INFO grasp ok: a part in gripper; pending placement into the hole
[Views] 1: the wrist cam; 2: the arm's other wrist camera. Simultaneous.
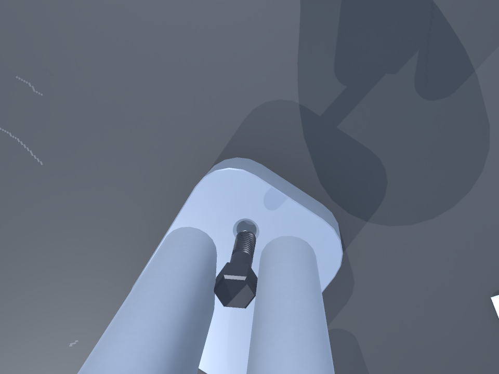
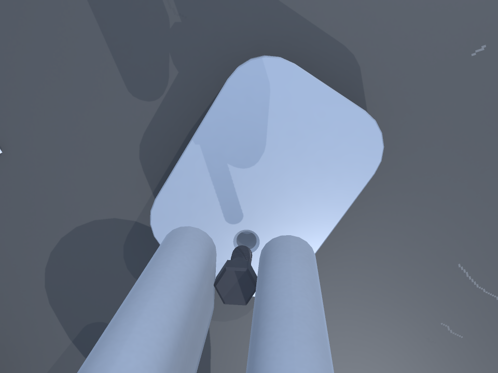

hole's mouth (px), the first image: (246, 231)
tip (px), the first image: (246, 238)
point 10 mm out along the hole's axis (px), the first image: (239, 246)
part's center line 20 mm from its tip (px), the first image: (235, 289)
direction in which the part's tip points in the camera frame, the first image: [0.09, -0.40, 0.91]
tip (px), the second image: (242, 254)
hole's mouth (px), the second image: (246, 241)
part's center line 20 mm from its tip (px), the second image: (236, 285)
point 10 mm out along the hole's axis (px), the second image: (245, 259)
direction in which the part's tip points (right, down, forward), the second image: [0.04, -0.14, 0.99]
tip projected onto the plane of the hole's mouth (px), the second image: (242, 243)
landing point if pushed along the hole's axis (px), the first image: (249, 229)
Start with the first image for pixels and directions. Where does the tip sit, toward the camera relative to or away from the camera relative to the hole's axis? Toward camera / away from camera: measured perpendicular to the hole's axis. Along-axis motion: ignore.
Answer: toward
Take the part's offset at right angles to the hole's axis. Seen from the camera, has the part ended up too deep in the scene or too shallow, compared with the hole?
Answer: Too shallow
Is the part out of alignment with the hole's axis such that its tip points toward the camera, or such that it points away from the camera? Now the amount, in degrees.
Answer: toward, 7°
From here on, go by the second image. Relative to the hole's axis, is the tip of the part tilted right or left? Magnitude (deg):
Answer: right, 2°
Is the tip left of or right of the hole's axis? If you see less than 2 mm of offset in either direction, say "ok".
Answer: ok
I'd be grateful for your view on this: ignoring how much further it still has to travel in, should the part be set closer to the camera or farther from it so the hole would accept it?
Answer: closer
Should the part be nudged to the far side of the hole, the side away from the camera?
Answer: No
